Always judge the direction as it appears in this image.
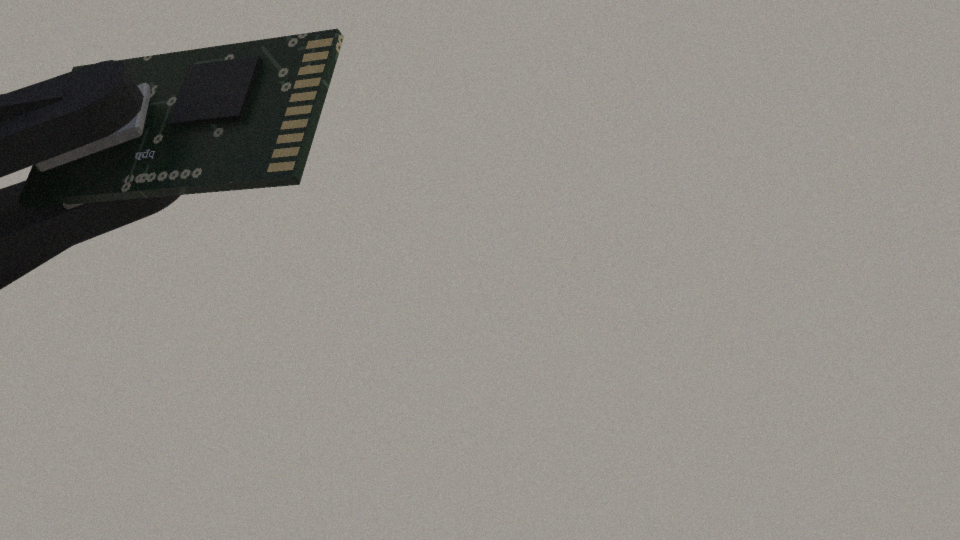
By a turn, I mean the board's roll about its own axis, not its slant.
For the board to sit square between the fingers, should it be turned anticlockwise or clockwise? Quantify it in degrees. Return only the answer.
17° clockwise

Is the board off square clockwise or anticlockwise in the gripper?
Anticlockwise
